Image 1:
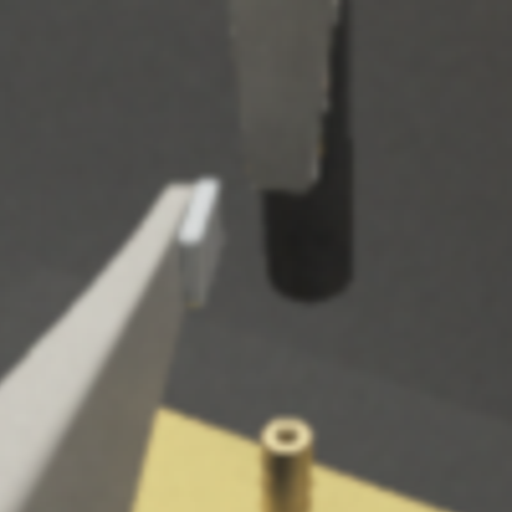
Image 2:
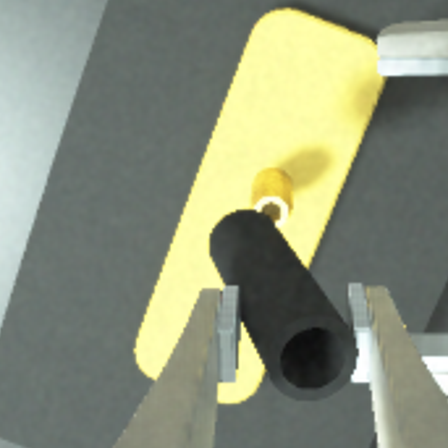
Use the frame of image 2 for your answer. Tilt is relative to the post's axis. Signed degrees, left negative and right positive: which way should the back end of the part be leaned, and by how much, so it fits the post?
-13°

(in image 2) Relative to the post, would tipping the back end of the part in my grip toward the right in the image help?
No

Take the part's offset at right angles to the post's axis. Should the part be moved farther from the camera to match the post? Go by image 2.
Yes

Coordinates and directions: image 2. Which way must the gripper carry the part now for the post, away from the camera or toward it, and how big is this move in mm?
Away from the camera, 2 mm.

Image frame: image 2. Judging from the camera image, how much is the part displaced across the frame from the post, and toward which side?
4 mm toward the left

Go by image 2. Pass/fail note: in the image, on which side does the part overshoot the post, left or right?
Left
